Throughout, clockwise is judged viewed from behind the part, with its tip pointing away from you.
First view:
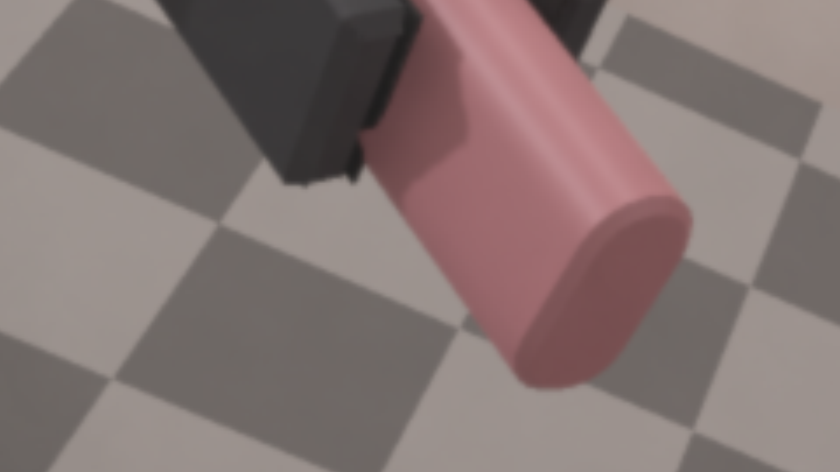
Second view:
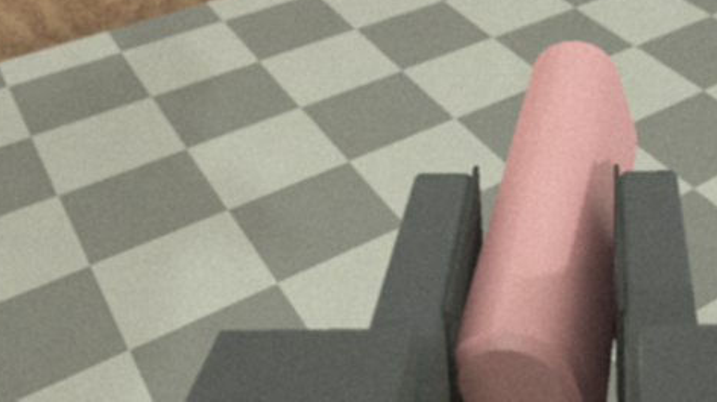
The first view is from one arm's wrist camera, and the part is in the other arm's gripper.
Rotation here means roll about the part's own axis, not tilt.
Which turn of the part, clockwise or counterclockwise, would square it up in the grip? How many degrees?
clockwise, 15 deg
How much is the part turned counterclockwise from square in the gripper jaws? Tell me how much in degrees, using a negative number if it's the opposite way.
15
